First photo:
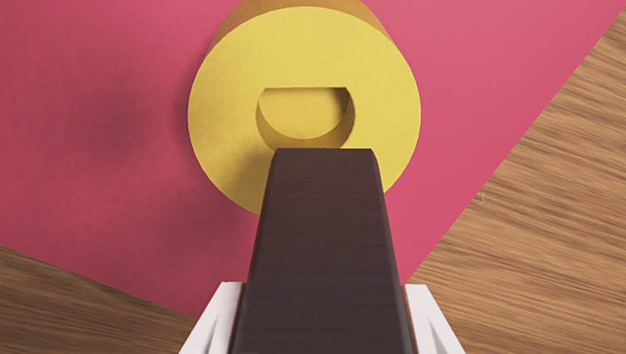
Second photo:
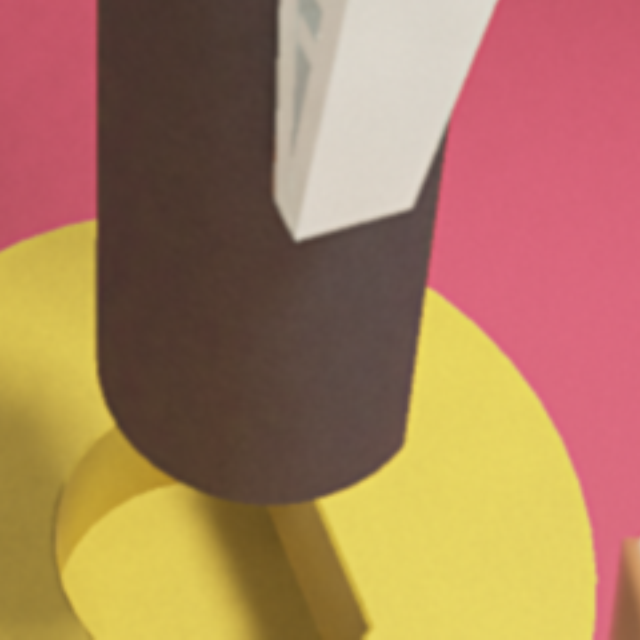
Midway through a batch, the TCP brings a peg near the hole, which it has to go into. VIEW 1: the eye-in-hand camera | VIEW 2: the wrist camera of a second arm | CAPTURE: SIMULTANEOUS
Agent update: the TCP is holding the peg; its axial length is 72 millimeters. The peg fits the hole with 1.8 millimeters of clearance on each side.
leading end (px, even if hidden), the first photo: (324, 174)
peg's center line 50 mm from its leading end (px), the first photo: (323, 301)
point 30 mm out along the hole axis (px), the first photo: (308, 158)

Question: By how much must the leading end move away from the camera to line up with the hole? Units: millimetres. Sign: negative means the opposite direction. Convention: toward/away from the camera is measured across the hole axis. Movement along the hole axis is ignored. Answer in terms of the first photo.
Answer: 0
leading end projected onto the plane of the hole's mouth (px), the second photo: (235, 573)
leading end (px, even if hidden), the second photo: (262, 366)
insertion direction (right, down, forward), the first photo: [-0.04, -0.47, 0.88]

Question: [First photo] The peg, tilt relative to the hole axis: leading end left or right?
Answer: right

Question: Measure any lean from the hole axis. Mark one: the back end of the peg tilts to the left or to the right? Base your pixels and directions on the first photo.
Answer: left
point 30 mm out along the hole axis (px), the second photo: (241, 386)
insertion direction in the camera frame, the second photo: [0.03, 0.61, 0.79]
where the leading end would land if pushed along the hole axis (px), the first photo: (317, 117)
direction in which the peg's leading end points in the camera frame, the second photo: [0.05, 0.66, 0.75]
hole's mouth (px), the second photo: (223, 539)
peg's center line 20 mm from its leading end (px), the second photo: (272, 232)
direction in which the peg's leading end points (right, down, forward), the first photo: [0.02, -0.47, 0.88]

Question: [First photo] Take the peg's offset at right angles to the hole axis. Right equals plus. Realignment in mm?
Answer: -4 mm

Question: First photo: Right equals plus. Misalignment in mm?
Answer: 4 mm
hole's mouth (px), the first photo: (305, 117)

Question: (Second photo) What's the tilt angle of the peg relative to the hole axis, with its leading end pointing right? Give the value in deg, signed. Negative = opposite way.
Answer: 2

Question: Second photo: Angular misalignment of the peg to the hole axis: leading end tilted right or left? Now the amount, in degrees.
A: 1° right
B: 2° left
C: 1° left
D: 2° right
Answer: D
